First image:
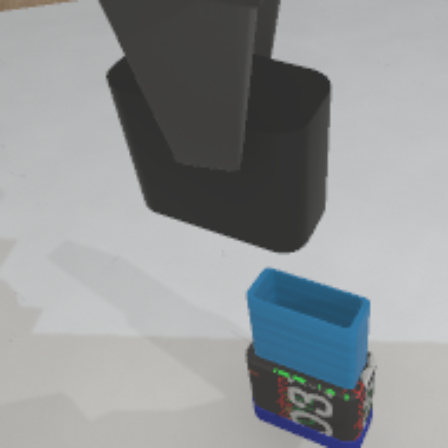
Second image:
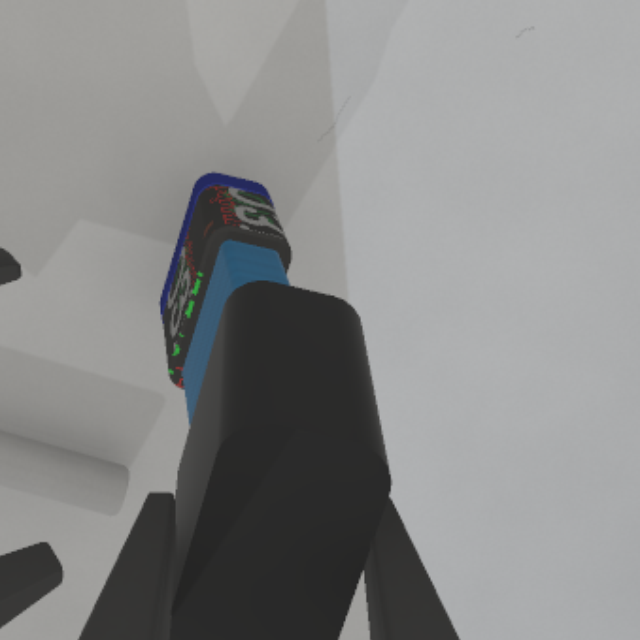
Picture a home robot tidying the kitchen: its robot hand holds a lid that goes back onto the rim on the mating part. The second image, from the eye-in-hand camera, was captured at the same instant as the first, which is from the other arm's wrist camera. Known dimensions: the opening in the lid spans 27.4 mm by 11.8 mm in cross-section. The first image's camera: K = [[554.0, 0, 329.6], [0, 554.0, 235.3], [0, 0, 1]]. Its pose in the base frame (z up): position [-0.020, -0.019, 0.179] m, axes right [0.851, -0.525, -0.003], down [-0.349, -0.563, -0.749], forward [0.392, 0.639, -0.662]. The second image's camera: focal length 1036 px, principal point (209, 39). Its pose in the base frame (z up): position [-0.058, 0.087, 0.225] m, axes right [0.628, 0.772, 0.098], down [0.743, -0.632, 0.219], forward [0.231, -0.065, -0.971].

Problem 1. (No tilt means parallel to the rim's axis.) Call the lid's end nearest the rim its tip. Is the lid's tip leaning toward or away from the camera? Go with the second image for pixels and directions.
It's leaning toward the camera.
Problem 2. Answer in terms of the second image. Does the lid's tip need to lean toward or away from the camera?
It needs to lean away from the camera.
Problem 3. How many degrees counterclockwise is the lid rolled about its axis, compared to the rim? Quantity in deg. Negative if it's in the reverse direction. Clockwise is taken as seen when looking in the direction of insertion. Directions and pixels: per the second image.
2
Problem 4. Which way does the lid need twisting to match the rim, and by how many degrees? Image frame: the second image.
Clockwise, 2°
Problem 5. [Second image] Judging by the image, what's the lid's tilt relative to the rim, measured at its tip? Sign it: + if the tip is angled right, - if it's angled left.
8°
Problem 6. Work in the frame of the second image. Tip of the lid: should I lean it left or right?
Left.
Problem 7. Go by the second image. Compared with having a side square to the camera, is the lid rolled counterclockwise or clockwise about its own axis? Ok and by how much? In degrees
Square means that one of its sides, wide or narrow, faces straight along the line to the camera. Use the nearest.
clockwise, 16°
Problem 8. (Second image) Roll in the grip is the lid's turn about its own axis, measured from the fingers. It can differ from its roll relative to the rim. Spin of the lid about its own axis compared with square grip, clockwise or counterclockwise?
clockwise
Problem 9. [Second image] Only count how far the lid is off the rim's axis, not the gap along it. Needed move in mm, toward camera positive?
-12.3 mm
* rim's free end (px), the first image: (307, 297)
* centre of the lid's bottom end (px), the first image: (235, 201)
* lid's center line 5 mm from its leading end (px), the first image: (232, 182)
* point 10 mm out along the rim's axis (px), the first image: (306, 264)
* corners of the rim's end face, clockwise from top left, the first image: (265, 266), (372, 299), (355, 334), (243, 296)
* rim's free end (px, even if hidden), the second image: (246, 382)
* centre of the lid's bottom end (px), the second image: (267, 403)
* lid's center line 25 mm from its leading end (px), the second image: (271, 565)
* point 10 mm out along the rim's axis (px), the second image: (256, 422)
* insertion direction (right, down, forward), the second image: [-0.10, -0.22, 0.97]
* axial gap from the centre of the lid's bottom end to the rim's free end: 25.2 mm
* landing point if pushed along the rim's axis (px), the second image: (240, 303)
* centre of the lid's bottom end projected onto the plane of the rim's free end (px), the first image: (249, 295)
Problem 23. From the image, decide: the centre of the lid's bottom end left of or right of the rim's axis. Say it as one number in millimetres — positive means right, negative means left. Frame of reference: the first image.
-12.2
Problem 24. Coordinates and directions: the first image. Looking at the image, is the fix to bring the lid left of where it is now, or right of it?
The fix is to bring it right.
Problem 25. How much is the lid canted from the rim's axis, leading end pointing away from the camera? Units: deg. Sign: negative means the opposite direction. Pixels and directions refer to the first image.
8
